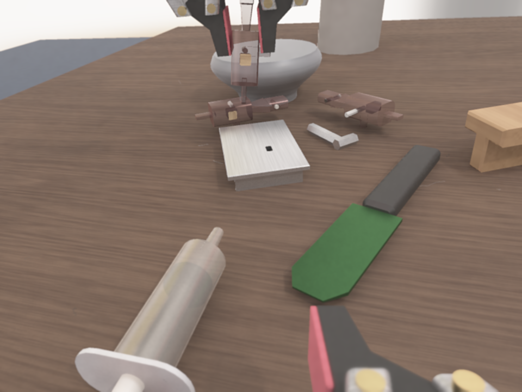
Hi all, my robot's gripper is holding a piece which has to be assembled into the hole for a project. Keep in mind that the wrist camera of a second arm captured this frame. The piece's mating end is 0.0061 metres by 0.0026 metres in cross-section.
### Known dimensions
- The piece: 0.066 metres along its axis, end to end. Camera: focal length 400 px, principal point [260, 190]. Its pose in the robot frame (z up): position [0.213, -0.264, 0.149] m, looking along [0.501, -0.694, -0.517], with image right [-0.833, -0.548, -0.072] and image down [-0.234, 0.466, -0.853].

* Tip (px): [243, 103]
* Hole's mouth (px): [269, 148]
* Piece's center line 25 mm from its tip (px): [245, 57]
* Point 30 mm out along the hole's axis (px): [265, 98]
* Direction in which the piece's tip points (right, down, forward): [-0.05, 0.93, 0.37]
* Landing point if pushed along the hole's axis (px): [247, 143]
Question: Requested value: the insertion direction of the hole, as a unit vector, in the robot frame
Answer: [0.00, 0.00, -1.00]
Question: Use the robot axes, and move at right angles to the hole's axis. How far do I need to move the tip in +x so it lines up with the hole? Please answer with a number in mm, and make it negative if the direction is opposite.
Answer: -16.0
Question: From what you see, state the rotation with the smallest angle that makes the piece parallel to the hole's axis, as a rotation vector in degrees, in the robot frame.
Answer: [-11, 1, 0]
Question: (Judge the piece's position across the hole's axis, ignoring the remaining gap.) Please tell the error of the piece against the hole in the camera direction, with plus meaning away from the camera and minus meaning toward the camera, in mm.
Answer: +10.2 mm
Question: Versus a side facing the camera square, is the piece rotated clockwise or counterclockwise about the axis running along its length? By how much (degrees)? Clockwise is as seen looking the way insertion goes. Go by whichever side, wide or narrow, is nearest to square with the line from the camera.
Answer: Hard to tell from this view: probably between 4 deg clockwise and 39 deg counterclockwise. I'd look again from closer, or from another side.
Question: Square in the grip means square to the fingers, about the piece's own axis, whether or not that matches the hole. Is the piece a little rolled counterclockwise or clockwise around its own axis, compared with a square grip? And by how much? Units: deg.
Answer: Can't tell exactly from this view: probably between 27 deg clockwise and 16 deg counterclockwise. I'd look again from closer, or from another side.
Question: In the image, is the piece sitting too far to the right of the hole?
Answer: No
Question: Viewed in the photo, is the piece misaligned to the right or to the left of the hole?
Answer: Left
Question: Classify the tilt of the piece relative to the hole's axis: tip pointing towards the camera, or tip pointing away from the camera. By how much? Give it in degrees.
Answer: 9 deg towards
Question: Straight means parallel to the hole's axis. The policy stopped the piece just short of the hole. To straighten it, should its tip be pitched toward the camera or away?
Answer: Its tip should be pitched away from the camera.
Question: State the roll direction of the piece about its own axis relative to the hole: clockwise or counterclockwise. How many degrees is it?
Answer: Can't tell exactly from this view: somewhere between 40 deg clockwise and 3 deg counterclockwise. A closer look or another angle would help.
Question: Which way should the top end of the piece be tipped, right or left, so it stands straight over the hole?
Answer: It should be tipped left.
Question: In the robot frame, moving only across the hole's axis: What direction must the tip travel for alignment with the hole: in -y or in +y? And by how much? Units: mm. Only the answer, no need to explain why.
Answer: 1.0 mm +y
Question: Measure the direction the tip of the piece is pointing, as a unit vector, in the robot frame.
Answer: [0.01, 0.20, -0.98]
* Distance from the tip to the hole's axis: 16.0 mm
